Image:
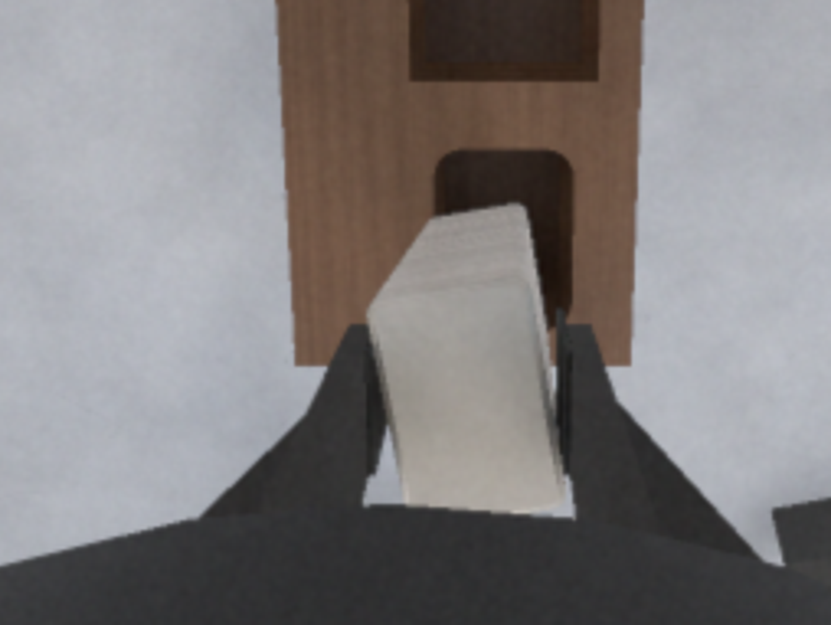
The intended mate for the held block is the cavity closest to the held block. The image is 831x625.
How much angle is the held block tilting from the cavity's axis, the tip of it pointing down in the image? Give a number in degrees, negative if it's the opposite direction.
+6
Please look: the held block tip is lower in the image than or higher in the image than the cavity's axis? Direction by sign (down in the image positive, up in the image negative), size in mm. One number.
+7.8
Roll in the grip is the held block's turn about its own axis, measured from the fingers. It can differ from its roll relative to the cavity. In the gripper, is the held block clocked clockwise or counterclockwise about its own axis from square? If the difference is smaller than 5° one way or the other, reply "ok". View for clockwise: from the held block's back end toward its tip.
Counterclockwise
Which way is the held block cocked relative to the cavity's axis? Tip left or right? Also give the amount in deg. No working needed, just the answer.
Right, 1°
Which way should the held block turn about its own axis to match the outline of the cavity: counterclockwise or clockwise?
Clockwise
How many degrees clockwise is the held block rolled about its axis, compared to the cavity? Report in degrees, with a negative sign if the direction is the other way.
-10
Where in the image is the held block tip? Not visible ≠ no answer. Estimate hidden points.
(487, 282)
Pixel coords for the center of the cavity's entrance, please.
(503, 241)
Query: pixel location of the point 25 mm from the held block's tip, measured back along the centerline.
(483, 308)
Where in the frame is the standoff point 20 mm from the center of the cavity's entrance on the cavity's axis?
(504, 269)
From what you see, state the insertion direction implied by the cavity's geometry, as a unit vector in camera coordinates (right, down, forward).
[0.00, -0.27, 0.96]
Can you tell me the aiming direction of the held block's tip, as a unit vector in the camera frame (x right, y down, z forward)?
[0.02, -0.16, 0.99]
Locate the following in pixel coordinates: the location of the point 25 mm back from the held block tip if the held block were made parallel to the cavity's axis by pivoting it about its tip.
(486, 323)
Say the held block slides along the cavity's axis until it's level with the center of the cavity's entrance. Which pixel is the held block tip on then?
(487, 280)
